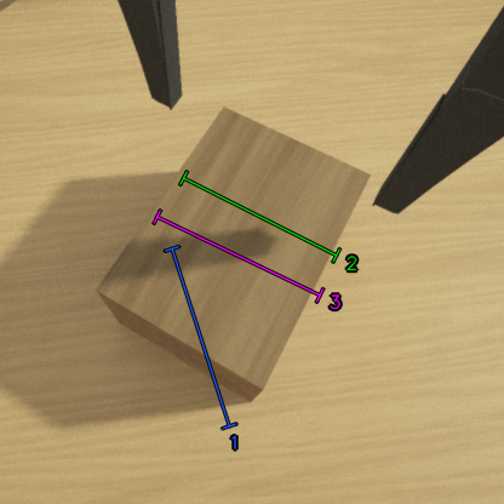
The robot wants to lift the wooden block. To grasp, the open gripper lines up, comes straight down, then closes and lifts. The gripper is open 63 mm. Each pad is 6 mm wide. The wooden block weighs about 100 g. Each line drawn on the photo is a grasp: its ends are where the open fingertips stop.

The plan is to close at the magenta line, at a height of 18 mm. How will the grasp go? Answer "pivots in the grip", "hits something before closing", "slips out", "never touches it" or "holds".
holds
